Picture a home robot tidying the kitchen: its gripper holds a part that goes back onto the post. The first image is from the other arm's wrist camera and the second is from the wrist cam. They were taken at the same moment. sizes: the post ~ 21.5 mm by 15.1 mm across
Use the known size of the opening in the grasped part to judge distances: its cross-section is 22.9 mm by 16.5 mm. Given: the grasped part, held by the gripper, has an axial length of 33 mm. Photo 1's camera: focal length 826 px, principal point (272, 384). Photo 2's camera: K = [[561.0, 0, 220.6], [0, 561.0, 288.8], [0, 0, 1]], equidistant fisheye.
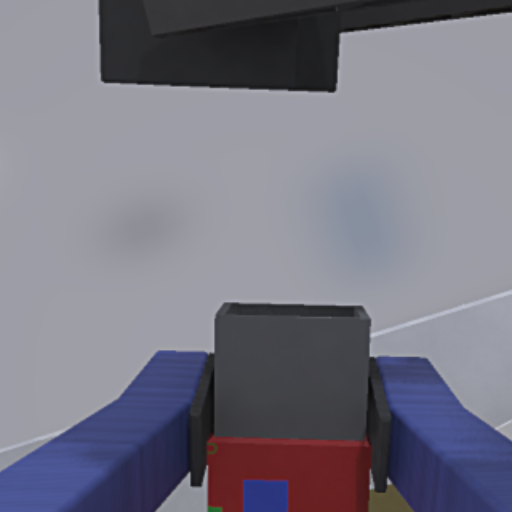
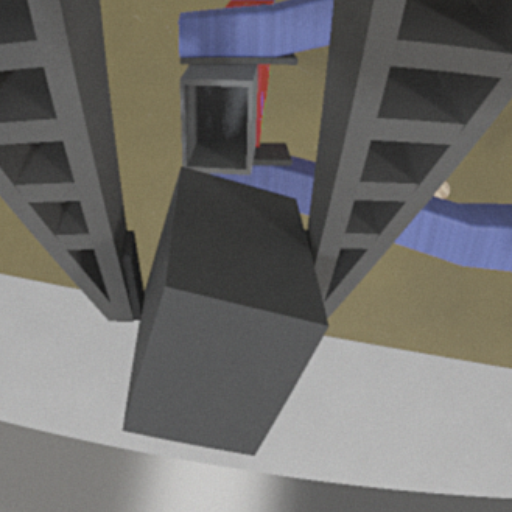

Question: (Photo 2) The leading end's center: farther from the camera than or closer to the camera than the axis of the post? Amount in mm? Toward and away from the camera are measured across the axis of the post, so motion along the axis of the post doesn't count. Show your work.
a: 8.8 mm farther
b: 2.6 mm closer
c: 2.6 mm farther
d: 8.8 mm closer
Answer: Photo 2: leading end at (216, 246), post at (216, 128)
Photo 1: leading end at (223, 87), post at (293, 310)
Let g be the gap along the axis, d the offset away from photo 2's camera, and s the offset to the right in photo 2
s ≈ 6.0 mm
In photo 2 it looks 19.3 mm out along the axis: 0.38 g + 0.92 d - 0.06 s = 19.3
In photo 1 it looks 29.6 mm out along the axis: 0.99 g + 0.03 d - 0.12 s = 29.6
Solving: g = 30.4 mm, d = 8.8 mm
Answer: a
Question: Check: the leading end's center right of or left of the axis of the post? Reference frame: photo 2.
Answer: Right
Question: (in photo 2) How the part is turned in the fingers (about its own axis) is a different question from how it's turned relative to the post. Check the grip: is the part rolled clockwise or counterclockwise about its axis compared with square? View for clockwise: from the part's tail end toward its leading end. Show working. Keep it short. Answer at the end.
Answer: Across its leading end, its midline runs from (161, 232) to (269, 260)
Square in the fingers, that would run from (159, 247) to (272, 246)
So it's rolled about 17° clockwise
Answer: Clockwise
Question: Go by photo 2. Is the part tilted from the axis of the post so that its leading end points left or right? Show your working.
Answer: Leading end at (216, 246)
30 mm back along its center line: (216, 368)
If it were straight, that would be at (188, 370)
The difference has a component of 26.0 px right
At about 7.59 px/mm, that's 26.0 / 7.59 = 3.4 mm
Its tail end leans asin(3.4 / 30) = 7° that way, so its leading end points left
Answer: Left
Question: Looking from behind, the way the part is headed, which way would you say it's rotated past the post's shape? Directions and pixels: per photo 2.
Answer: Clockwise.
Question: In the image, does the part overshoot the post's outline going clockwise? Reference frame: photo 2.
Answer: Yes.
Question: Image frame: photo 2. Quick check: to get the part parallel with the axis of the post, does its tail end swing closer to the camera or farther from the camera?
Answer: Farther
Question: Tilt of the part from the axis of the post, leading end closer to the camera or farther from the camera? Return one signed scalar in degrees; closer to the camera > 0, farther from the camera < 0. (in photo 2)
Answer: -3
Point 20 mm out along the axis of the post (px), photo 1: (296, 169)
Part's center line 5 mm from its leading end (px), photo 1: (224, 47)
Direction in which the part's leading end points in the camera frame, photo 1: [-0.04, 0.94, 0.33]
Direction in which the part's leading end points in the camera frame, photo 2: [-0.01, -0.59, 0.81]
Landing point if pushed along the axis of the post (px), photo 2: (233, 171)
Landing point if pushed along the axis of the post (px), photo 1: (221, 311)
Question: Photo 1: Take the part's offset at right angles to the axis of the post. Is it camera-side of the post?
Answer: Yes.
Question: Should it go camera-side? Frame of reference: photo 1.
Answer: No.
